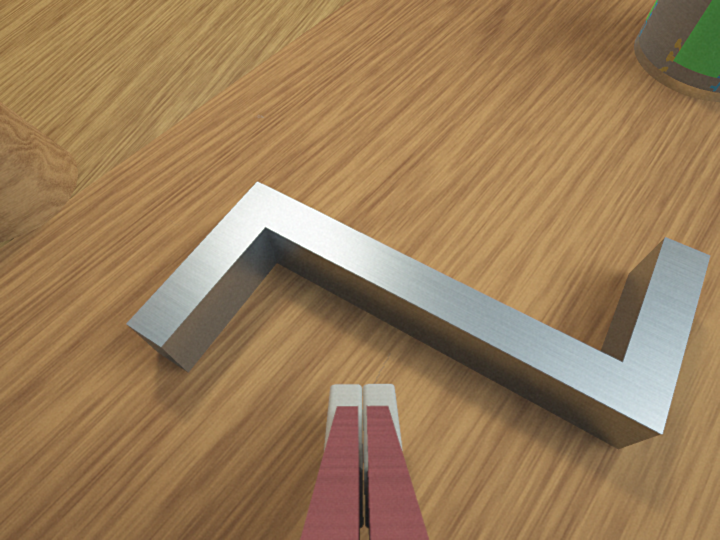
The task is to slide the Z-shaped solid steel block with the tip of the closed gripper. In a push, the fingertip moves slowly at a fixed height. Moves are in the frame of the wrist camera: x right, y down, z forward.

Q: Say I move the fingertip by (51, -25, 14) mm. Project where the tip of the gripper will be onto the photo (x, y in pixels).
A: (521, 318)

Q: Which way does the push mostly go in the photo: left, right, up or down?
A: right

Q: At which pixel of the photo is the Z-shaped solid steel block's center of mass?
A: (424, 305)

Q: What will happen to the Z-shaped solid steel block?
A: It slides, and turns counterclockwise by about 15° (seen from above).

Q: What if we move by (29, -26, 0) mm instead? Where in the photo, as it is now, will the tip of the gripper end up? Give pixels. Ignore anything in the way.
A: (461, 319)

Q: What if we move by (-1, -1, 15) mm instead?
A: (359, 392)

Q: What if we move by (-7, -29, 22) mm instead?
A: (340, 305)
